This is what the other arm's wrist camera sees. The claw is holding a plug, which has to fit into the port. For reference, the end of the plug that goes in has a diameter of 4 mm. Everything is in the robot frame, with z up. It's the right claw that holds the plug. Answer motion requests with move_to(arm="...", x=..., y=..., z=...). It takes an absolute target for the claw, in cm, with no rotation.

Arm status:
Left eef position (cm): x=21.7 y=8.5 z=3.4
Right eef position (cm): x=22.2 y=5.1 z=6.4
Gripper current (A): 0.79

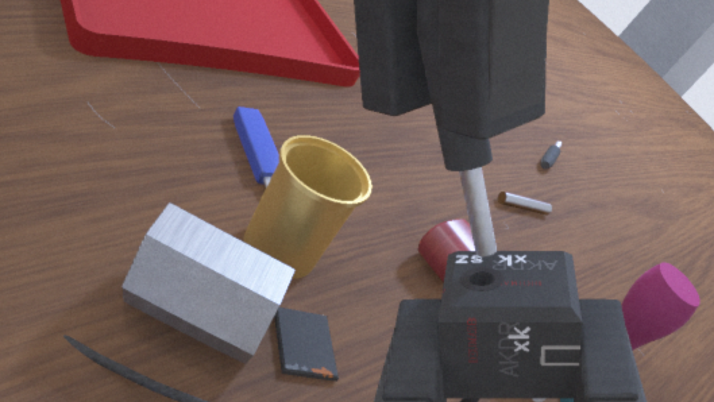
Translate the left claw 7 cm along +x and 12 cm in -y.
move_to(arm="left", x=28.7, y=-3.5, z=3.4)
